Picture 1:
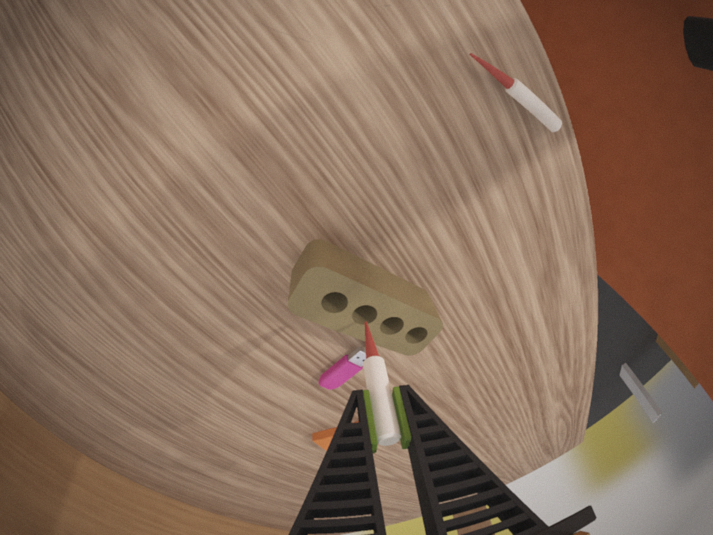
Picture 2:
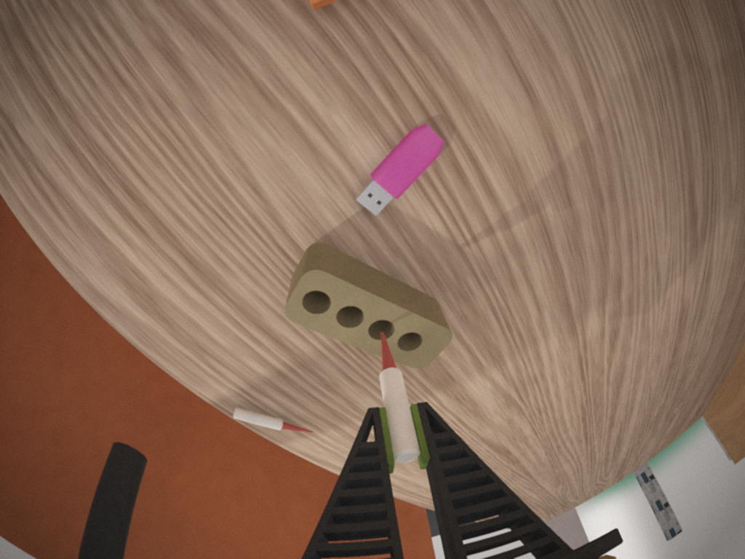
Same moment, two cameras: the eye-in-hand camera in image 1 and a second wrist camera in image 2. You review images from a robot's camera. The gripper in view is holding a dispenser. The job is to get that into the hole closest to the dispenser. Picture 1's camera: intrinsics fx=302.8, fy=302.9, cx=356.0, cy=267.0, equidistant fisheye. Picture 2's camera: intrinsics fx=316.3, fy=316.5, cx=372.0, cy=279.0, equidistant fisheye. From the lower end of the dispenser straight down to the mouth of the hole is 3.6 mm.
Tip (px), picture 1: (365, 322)
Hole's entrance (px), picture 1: (364, 315)
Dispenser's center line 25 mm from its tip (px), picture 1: (373, 361)
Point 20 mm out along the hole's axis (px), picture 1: (370, 344)
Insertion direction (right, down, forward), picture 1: [-0.11, -0.53, 0.84]
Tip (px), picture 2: (382, 332)
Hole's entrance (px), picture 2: (381, 330)
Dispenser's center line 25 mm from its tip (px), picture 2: (390, 373)
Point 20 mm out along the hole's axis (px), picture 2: (387, 360)
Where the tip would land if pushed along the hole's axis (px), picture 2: (381, 327)
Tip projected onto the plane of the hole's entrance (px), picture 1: (364, 317)

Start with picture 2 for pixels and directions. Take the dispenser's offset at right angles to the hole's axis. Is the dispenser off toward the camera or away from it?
toward

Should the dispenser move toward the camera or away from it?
away
